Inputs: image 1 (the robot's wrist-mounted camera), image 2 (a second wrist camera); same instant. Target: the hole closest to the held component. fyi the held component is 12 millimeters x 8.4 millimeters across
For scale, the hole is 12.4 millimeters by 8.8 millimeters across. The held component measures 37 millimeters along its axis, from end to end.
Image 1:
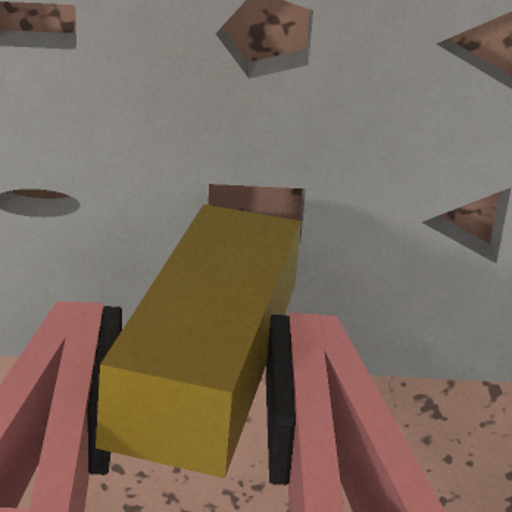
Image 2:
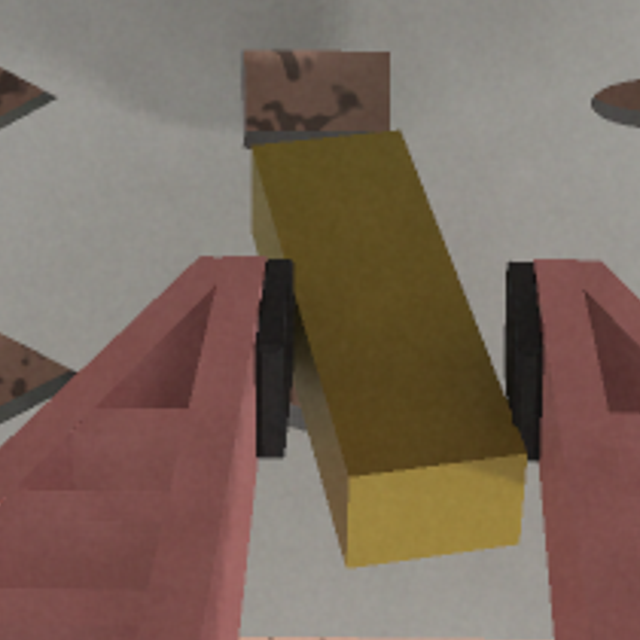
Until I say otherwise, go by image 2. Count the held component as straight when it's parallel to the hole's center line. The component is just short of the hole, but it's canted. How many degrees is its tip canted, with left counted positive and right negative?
+15°

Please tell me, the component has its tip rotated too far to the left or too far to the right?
Too far to the left.

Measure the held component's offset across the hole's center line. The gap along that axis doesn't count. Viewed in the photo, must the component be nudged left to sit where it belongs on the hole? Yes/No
Yes

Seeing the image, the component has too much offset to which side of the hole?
The right

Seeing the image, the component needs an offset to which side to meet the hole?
The left

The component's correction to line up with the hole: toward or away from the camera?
Toward

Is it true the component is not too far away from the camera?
No

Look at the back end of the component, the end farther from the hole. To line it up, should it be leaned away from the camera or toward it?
Toward it

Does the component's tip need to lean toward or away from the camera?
It needs to lean away from the camera.

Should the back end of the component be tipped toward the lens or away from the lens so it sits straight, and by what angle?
Toward the lens, 13°
